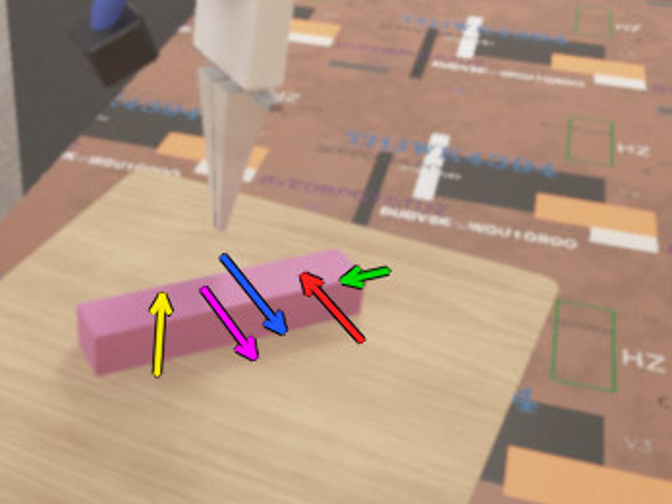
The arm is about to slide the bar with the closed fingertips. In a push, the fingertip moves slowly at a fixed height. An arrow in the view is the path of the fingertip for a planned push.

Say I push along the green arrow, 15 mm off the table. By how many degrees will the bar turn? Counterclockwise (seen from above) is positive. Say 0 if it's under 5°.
0
